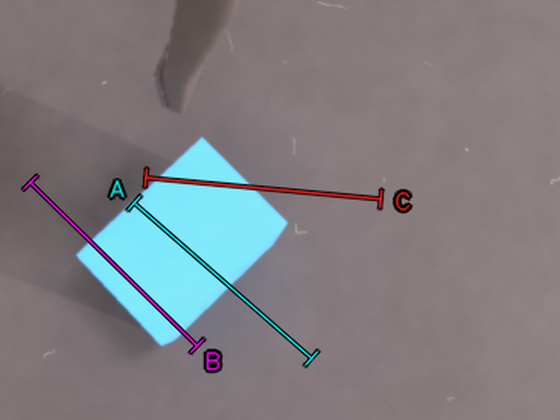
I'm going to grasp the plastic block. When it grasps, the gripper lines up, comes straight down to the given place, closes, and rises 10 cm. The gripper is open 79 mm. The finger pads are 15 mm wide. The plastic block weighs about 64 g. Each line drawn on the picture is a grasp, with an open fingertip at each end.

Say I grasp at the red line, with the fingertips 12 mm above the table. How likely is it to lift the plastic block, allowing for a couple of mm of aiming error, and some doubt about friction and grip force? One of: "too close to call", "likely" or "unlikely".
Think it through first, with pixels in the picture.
Open fingertips: (145, 177) and (380, 199)
Way in: clear.
The fingers overlap it by 32 mm from their tips.
They meet a corner or a slope.
That's too steep for friction to hold.
Answer: unlikely
